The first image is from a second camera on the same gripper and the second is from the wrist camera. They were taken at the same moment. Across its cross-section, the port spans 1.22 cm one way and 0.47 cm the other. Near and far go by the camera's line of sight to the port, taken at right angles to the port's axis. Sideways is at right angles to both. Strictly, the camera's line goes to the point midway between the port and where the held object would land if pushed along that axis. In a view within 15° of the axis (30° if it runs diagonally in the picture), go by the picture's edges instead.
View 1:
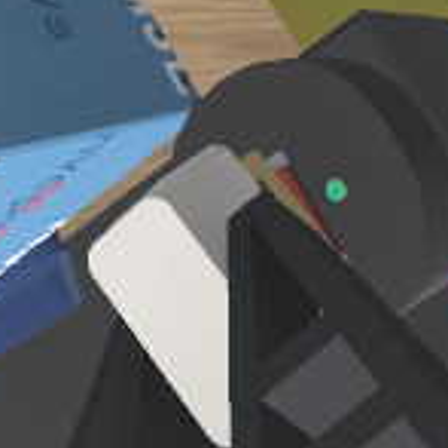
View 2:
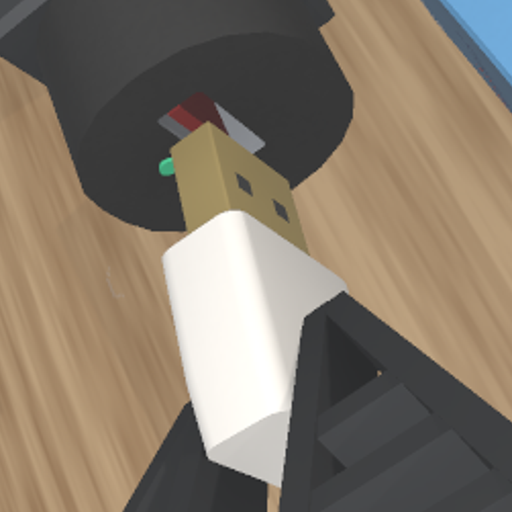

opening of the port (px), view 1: x=296, y=218
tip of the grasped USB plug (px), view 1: x=279, y=213
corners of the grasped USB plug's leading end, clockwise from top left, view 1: x=222, y=176, x=255, y=147, x=338, y=250, x=303, y=280
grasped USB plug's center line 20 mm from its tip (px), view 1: x=226, y=275
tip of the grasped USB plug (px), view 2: x=230, y=164
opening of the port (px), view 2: x=213, y=133
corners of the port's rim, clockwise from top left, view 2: x=155, y=121, x=199, y=90, x=266, y=144, x=226, y=171
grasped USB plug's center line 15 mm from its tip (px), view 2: x=264, y=297
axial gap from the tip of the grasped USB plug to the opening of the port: 3.2 mm
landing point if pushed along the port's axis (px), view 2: x=218, y=137
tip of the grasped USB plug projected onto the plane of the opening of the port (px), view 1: x=291, y=208
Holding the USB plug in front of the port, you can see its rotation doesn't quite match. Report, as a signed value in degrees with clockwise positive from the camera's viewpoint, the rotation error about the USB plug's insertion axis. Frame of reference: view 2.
-5 degrees
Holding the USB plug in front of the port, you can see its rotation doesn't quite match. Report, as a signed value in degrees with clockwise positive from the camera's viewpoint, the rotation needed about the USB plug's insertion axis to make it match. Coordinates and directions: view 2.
+5 degrees
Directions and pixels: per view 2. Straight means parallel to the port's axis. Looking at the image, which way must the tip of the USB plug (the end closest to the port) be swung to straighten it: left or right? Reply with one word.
left
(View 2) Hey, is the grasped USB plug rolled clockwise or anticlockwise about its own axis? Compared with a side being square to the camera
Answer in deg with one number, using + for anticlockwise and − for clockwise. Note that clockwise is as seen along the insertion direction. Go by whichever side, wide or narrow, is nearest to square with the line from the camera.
29
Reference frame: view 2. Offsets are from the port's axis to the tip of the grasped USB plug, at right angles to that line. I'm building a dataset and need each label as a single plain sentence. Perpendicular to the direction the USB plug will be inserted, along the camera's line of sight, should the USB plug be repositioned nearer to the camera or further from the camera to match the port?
It should be repositioned nearer to the camera.
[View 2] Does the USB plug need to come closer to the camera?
Yes.
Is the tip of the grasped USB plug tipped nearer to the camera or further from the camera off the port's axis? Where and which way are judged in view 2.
further
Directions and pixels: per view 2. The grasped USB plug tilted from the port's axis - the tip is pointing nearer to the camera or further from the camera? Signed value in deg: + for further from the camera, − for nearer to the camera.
8
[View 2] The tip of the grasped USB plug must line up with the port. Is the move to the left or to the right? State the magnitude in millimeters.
0.2 mm left
